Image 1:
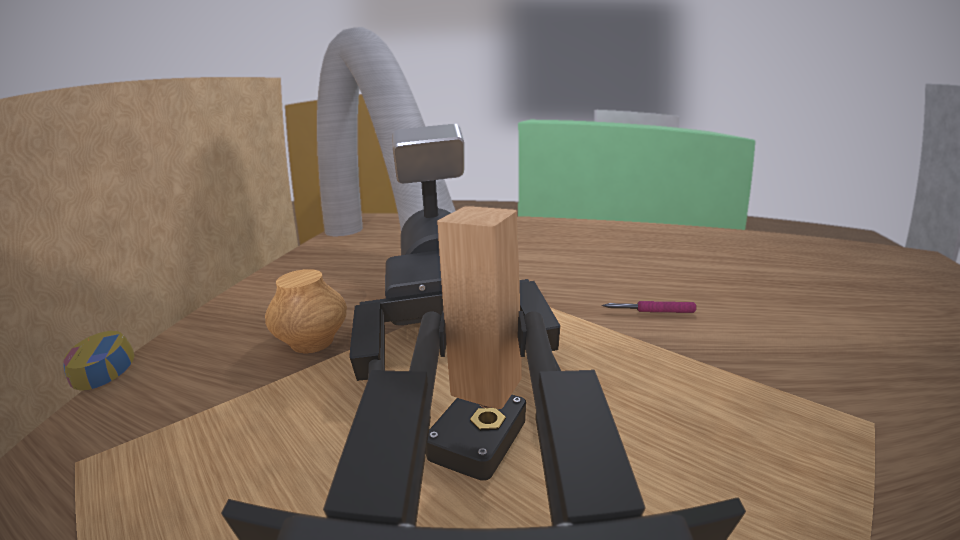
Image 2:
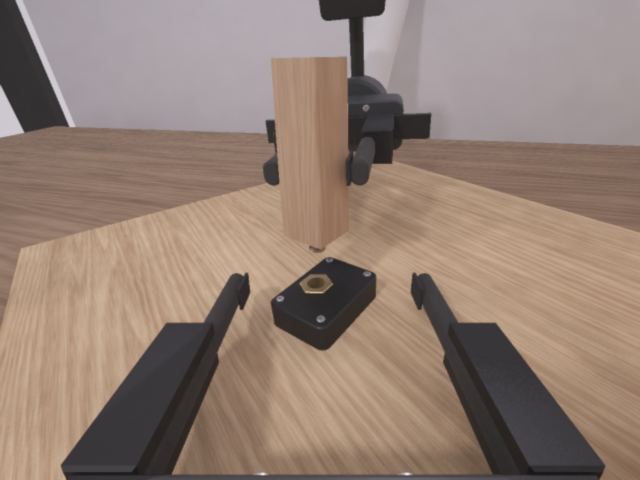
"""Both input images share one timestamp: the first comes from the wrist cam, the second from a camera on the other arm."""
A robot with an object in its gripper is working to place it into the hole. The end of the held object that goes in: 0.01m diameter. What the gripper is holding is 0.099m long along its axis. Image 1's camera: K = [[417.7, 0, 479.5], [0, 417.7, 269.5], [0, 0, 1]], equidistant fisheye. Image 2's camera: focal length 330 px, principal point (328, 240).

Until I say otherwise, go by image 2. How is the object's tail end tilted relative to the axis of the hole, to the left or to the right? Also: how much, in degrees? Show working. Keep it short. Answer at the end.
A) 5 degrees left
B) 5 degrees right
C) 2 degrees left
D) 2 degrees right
Tip at (317, 249)
50 mm back along its center line: (313, 165)
If it were straight, that would be at (310, 166)
The difference has a component of 3.3 px to the right
At about 1.94 px/mm, that's 3.3 / 1.94 = 1.7 mm
Its tail end leans asin(1.7 / 50) = 2° that way, so its tip points to the left
Final answer: D
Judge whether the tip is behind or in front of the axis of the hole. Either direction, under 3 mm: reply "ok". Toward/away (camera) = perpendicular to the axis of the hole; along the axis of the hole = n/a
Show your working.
Image 2: tip at (317, 249), hole at (316, 282)
Image 1: tip at (487, 402), hole at (487, 417)
Let g be the gap along the axis, d the offset away from image 2's camera, and s the offset to the right in image 2
s ≈ 2.3 mm
In image 2 it looks 19.6 mm out along the axis: 0.8 g + 0.6 d = 19.6
In image 1 it looks 7.9 mm out along the axis: 0.75 g - 0.64 d - 0.18 s = 7.9
Solving: g = 18.2 mm, d = 8.4 mm
Final answer: behind
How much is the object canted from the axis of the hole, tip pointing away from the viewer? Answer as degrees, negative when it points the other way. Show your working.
Tip at (317, 249)
50 mm back along its center line: (313, 165)
If it were straight, that would be at (310, 166)
The difference has a component of 0.5 px away from the viewer
At about 0.58 px/mm, that's 0.5 / 0.58 = 0.9 mm
Its tail end leans asin(0.9 / 50) = 1° that way, so its tip points toward the viewer
Final answer: -1
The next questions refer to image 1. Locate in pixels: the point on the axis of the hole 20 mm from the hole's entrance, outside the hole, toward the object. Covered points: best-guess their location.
(487, 390)
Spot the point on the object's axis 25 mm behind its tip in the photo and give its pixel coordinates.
(485, 363)
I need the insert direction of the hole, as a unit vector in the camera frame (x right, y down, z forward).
[0.02, 0.93, 0.37]
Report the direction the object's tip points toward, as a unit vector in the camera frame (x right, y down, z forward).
[0.05, 0.92, 0.39]
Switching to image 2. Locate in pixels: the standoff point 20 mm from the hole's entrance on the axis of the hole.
(313, 254)
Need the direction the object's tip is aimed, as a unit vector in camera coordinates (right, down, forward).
[0.02, 0.88, 0.48]
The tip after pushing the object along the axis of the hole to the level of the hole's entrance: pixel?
(319, 274)
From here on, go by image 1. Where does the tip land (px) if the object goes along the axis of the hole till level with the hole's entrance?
(487, 427)
